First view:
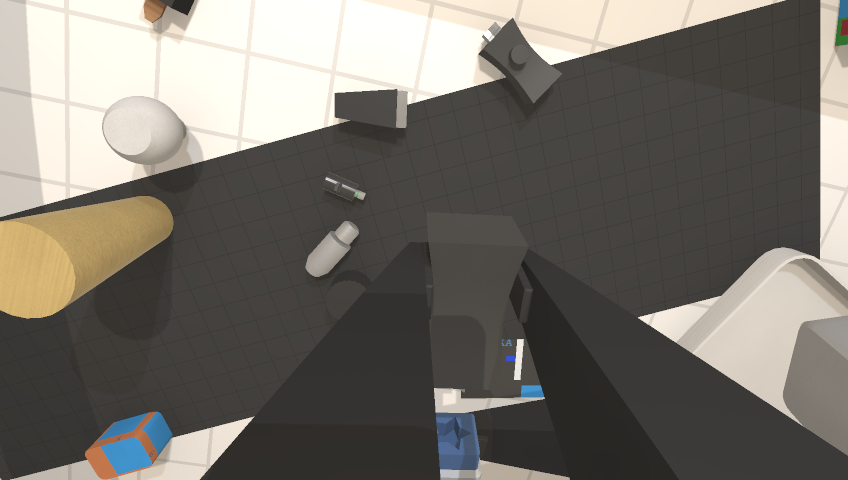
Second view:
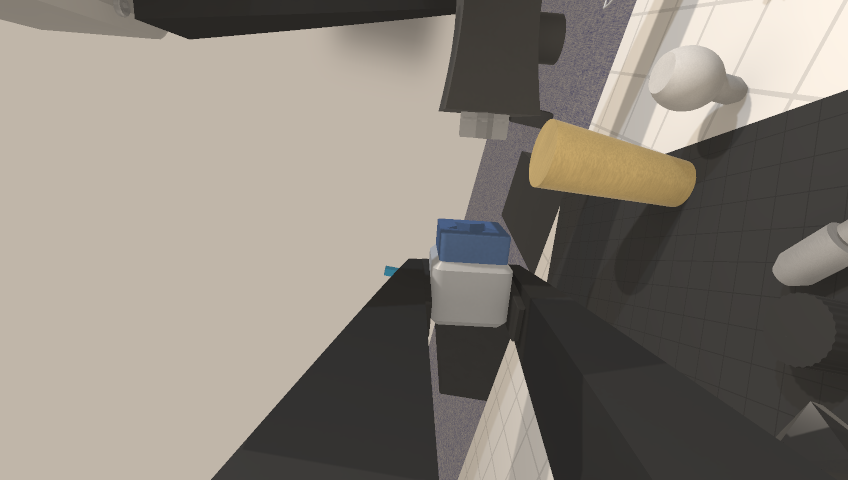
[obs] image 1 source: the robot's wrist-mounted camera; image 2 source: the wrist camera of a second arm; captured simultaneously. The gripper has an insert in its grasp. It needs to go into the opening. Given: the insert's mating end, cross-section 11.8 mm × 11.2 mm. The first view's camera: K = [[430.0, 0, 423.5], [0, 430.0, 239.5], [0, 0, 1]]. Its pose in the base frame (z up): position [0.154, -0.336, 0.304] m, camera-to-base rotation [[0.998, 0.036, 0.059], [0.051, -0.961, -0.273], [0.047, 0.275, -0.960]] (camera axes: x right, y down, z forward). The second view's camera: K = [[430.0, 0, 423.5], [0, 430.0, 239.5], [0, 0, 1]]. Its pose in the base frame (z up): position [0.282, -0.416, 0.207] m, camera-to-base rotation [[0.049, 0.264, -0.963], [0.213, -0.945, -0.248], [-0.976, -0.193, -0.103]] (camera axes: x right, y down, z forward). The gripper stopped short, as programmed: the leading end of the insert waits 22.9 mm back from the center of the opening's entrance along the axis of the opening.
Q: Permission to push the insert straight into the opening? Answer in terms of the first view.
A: Yes. It's lined up and straight, so slide it straight in.
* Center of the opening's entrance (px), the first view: (450, 432)
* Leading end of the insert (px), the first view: (456, 379)
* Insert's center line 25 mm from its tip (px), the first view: (464, 312)
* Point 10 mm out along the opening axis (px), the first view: (453, 410)
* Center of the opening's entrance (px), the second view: (472, 227)
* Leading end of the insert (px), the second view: (481, 138)
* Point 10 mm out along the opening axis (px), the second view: (476, 189)
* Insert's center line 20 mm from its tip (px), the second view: (490, 51)
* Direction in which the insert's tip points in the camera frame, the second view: [-0.07, 0.96, 0.26]
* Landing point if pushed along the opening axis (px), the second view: (472, 227)
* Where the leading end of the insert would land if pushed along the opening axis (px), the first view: (450, 432)
